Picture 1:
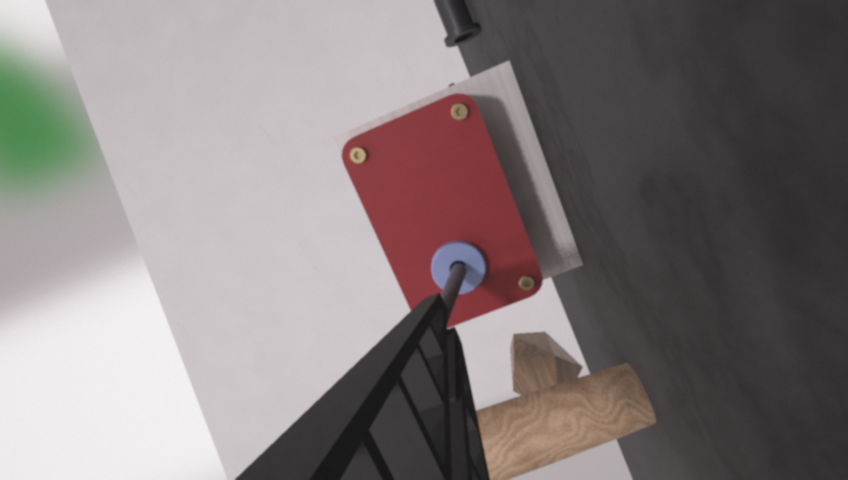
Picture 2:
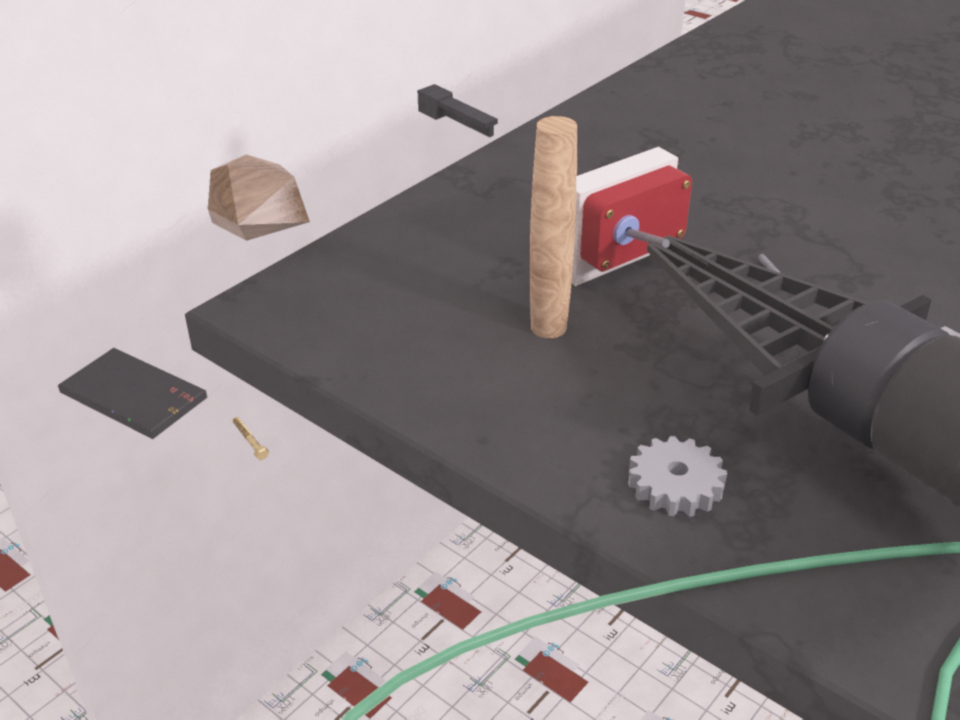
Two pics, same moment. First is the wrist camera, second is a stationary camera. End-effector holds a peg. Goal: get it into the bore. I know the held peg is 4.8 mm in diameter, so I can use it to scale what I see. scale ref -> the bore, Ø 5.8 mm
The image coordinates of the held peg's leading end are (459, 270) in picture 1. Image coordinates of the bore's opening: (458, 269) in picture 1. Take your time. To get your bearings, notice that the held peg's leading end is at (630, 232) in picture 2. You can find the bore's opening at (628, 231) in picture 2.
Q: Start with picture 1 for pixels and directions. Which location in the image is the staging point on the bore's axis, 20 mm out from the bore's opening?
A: (461, 291)
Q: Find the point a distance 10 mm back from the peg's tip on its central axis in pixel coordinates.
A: (452, 287)
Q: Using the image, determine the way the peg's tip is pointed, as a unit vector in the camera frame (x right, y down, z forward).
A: [0.26, -0.46, 0.85]
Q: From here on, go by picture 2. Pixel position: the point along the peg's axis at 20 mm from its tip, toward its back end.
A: (650, 239)
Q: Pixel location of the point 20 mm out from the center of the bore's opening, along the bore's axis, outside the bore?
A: (651, 246)
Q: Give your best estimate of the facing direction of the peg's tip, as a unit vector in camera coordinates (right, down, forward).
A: [-0.45, -0.27, 0.85]
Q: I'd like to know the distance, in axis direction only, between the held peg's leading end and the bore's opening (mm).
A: 1.8 mm
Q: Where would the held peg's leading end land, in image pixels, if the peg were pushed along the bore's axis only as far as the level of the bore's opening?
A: (628, 231)
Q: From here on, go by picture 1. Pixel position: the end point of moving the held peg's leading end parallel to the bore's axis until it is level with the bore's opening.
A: (458, 268)
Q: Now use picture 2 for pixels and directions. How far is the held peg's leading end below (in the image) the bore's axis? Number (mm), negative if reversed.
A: 0.1
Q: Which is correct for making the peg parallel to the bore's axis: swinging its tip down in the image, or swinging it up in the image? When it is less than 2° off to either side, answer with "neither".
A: up
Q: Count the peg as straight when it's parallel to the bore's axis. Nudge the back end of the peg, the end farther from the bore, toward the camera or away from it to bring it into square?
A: Away from it
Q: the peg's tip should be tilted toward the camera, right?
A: yes
